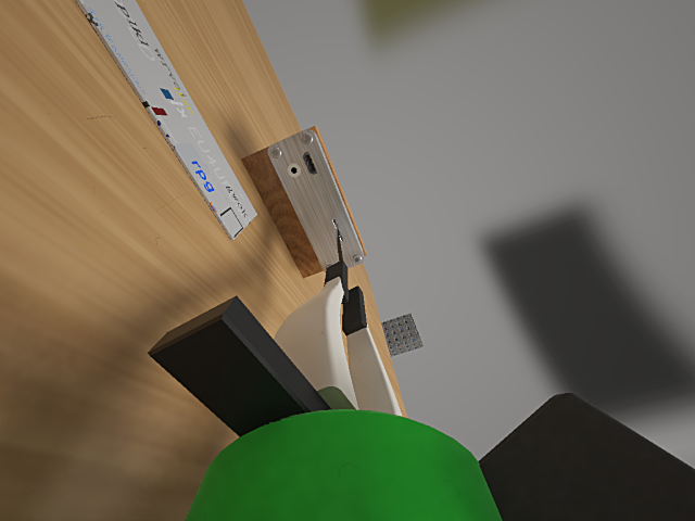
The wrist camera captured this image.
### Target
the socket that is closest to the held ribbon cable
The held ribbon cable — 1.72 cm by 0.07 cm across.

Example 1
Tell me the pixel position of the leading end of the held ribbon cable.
(336, 230)

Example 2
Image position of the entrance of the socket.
(338, 230)

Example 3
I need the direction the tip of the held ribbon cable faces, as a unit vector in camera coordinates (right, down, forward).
[-0.12, -0.67, 0.73]

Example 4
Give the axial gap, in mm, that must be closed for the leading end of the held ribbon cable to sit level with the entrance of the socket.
Unclear from this far: probably 5 to 25 mm. A closer look would settle it.

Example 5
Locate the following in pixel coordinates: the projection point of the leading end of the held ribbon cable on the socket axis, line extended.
(337, 234)

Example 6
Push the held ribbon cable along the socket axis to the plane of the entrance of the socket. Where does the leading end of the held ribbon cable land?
(336, 227)

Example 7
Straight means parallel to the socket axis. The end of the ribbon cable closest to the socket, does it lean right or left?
It leans left.

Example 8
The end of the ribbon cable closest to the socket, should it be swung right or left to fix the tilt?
It should be swung right.

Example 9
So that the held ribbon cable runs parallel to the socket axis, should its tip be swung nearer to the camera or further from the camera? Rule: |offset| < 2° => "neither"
further

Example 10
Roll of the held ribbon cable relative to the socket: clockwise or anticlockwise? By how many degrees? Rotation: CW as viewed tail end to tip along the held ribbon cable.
22° clockwise

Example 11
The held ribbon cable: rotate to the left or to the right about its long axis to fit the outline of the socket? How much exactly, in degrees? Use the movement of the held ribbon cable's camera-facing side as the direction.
22° left

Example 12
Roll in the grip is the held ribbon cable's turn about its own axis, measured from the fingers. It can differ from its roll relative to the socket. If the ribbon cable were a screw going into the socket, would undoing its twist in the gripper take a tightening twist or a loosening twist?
It would take a loosening twist of 31 degrees.

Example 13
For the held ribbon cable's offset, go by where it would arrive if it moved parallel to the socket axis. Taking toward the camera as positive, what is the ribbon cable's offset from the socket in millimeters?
2.6 mm

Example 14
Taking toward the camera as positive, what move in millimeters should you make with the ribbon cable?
-2.6 mm
